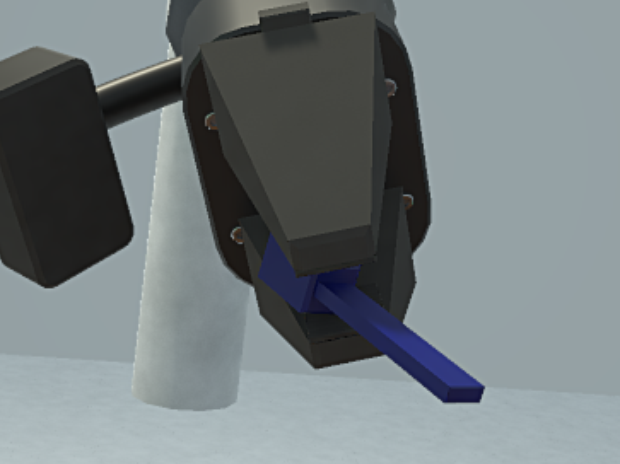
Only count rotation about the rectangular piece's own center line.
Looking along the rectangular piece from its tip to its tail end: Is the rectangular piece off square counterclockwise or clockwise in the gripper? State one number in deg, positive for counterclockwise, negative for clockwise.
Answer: -29.1
